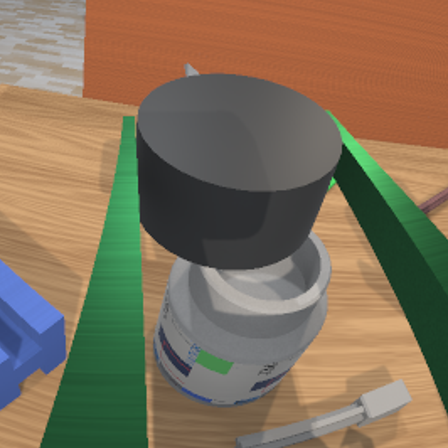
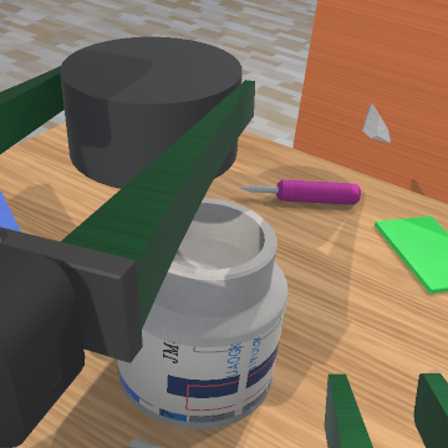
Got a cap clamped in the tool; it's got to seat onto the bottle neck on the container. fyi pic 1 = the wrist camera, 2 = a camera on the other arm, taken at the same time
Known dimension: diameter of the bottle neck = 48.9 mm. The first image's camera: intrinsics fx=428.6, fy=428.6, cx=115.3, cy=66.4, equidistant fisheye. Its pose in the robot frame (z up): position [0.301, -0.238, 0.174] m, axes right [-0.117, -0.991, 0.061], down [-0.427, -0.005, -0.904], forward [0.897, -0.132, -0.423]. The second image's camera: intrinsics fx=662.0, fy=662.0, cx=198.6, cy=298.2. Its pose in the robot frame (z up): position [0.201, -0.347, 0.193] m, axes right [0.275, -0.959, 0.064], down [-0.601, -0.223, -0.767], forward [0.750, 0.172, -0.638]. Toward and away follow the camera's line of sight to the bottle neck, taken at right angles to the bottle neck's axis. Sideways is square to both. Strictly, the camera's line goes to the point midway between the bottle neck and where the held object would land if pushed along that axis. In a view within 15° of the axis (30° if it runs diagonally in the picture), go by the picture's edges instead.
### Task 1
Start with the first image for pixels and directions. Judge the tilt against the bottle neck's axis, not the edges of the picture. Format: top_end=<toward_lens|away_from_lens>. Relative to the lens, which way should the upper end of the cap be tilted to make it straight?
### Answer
top_end=away_from_lens
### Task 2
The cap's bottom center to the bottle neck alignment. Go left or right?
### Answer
right
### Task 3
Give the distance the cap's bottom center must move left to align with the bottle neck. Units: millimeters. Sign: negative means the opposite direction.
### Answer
-19
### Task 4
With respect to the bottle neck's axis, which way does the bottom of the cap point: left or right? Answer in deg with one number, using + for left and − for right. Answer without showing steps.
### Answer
-2
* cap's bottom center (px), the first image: (225, 198)
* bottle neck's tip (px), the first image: (266, 253)
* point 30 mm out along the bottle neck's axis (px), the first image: (293, 188)
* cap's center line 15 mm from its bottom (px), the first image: (234, 158)
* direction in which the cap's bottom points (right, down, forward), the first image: [-0.02, 0.90, 0.44]
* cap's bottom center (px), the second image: (153, 149)
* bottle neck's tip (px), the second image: (206, 233)
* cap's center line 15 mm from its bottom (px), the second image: (152, 105)
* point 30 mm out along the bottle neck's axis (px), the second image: (213, 154)
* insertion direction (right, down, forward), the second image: [-0.06, 0.77, 0.64]
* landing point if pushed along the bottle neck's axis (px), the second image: (152, 217)
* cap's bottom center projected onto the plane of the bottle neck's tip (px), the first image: (208, 255)
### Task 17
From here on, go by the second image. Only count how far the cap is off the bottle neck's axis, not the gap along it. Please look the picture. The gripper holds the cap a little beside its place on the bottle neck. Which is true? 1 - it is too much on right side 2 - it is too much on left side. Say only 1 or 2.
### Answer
2
